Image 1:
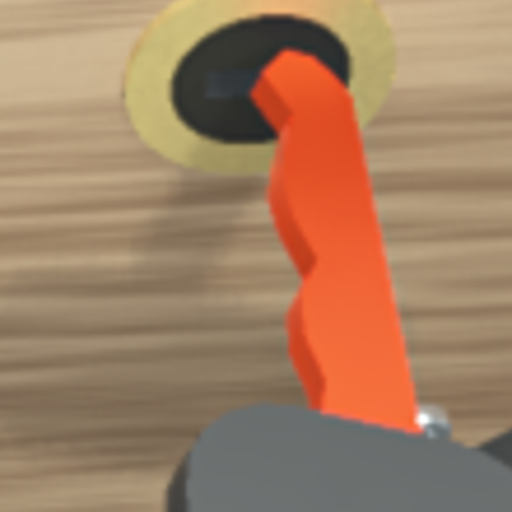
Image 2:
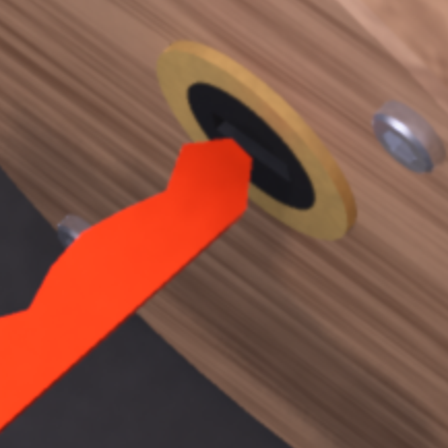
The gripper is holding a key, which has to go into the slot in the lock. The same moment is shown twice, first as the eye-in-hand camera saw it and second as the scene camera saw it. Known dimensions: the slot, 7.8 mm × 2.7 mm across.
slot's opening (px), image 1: [260, 81]
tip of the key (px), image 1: [293, 65]
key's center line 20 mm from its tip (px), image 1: [330, 273]
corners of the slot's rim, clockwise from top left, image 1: [207, 71], [315, 64], [311, 91], [205, 98]
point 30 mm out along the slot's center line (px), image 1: [333, 409]
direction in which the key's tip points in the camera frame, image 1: [0.03, -0.75, 0.66]
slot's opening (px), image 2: [251, 146]
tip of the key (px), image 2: [239, 153]
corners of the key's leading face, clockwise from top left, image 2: [231, 138], [251, 159], [247, 167], [227, 147]
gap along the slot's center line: 2.4 mm
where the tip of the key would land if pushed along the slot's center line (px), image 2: [260, 131]
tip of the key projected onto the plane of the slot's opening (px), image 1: [287, 42]
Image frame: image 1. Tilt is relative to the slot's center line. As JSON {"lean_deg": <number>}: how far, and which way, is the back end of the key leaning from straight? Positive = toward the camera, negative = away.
{"lean_deg": 2.3}
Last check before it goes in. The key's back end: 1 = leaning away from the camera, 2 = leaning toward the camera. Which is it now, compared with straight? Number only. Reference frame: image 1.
2
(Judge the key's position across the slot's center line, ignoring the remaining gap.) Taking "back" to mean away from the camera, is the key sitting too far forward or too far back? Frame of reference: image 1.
too far forward
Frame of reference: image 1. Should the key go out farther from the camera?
Yes
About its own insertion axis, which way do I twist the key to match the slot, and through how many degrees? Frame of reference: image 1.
Counterclockwise, through 20.8 degrees.
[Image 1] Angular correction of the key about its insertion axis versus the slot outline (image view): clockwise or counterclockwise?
counterclockwise
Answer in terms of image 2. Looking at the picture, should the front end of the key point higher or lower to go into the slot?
higher
